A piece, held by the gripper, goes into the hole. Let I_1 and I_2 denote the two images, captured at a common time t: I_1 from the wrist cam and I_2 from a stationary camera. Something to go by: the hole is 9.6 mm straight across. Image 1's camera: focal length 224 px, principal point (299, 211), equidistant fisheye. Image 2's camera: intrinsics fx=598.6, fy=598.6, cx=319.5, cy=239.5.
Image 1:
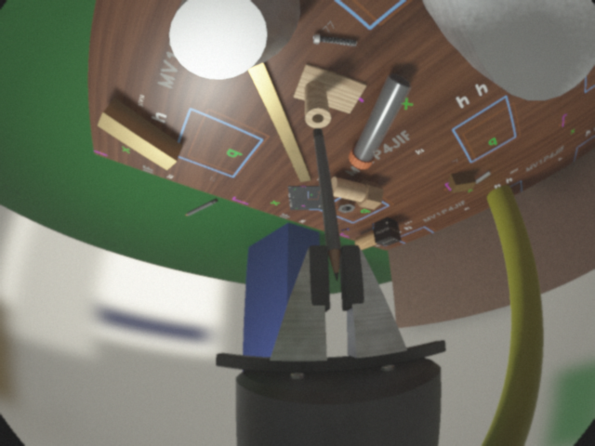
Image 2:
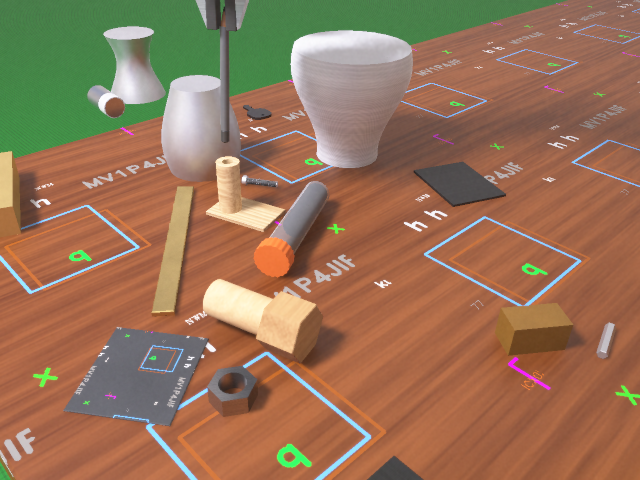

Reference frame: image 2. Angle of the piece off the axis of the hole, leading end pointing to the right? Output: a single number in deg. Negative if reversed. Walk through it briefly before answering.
Leading end at (225, 141)
50 mm back along its center line: (224, 82)
If it were straight, that would be at (221, 84)
The difference has a component of 3.8 px to the right
At about 1.26 px/mm, that's 3.8 / 1.26 = 3.0 mm
Its rear end leans asin(3.0 / 50) = 3° that way, so its leading end points to the left
Answer: -3
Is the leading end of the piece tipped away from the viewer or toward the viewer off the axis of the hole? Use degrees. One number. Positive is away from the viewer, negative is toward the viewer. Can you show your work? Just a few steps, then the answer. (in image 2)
If it were straight, the piece would be seen about 66° from end-on
It's seen about 70° from end-on
Its rear end leans 70 - 66 = 4° away from the viewer, so its leading end points toward the viewer
Answer: -4
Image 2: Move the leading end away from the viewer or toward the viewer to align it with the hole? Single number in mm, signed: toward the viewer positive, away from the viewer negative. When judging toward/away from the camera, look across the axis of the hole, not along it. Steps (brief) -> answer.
Image 2: leading end at (225, 141), hole at (227, 161)
Image 1: leading end at (317, 130), hole at (318, 118)
Let g be the gap along the axis, d the offset away from image 2's camera, and s the offset to the right in image 2
s ≈ -0.7 mm
In image 2 it looks 16.7 mm out along the axis: 0.9 g + 0.44 d = 16.7
In image 1 it looks 9.1 mm out along the axis: 0.61 g - 0.77 d - 0.15 s = 9.1
Solving: g = 17.5 mm, d = 2.2 mm
Answer: 2.2
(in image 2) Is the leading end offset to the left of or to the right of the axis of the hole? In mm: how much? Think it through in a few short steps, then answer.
Leading end at (225, 141), hole at (227, 161)
Gap along the axis ≈ 17.5 mm
Pushed straight in, it lands at (226, 160)
Its miss has a component of 0.8 px to the left
Scale that way ≈ 1.18 px/mm
Offset = 0.8 / 1.18 = 0.7 mm
Answer: left, 0.7 mm
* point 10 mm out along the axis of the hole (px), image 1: (318, 126)
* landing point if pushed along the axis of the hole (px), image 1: (316, 116)
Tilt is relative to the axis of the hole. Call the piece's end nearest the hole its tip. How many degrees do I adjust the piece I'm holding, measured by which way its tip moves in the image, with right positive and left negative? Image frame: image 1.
2°
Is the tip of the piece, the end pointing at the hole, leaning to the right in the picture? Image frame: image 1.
No
